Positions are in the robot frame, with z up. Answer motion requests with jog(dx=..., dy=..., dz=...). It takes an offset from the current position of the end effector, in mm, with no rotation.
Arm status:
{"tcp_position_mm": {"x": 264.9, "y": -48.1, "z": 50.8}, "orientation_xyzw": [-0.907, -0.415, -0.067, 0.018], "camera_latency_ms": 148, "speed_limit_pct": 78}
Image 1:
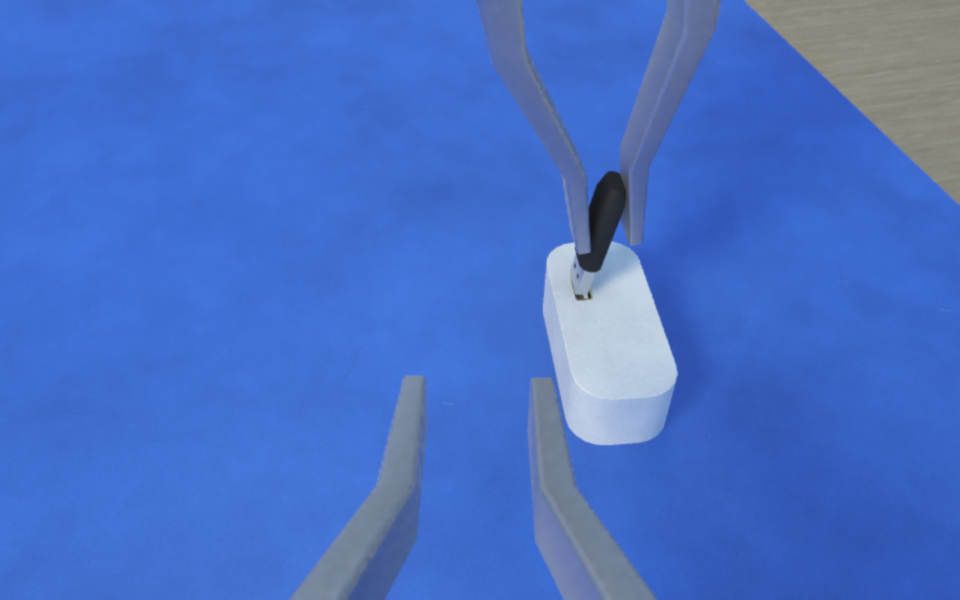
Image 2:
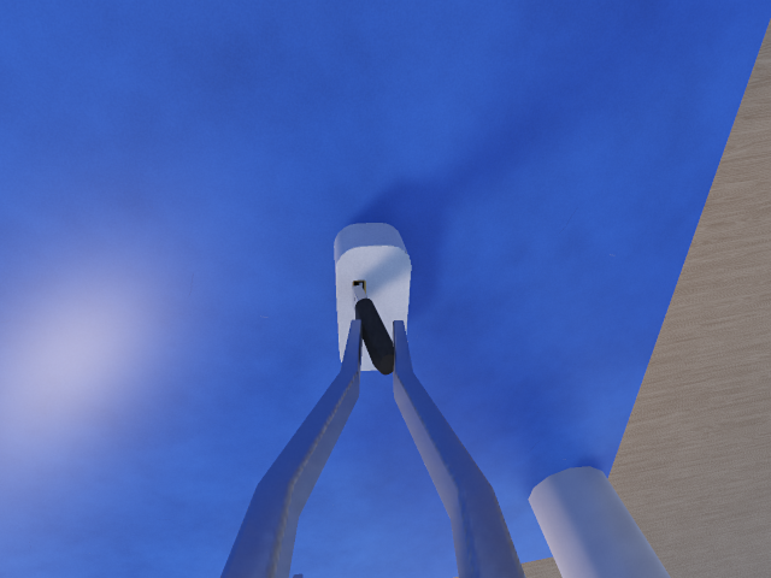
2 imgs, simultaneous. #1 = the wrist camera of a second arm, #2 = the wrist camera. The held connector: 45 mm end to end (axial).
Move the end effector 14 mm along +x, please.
jog(dx=14.0, dy=0.0, dz=0.0)
